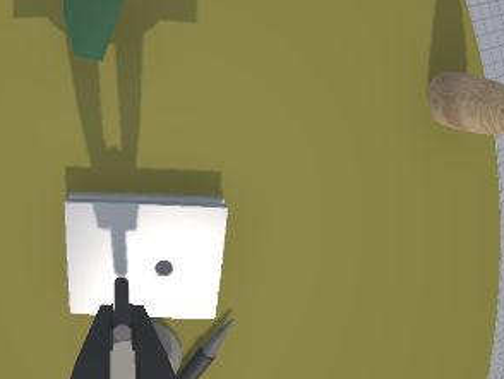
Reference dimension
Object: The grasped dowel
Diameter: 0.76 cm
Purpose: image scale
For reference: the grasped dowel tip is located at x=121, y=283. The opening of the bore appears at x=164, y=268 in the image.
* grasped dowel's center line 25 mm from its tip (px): x=121, y=304
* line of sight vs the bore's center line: 26°
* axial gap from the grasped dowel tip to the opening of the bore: 5.9 mm
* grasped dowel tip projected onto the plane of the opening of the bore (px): x=122, y=278
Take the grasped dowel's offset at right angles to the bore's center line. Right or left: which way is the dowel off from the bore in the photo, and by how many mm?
Left, 21.9 mm
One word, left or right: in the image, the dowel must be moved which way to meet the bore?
right
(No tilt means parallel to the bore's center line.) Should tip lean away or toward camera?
toward
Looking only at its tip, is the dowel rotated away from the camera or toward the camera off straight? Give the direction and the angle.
Away from the camera, 6°
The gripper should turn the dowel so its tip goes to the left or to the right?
So the tip goes to the right.
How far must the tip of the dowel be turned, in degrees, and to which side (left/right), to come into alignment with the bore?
4 degrees, right
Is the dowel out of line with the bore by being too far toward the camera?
No
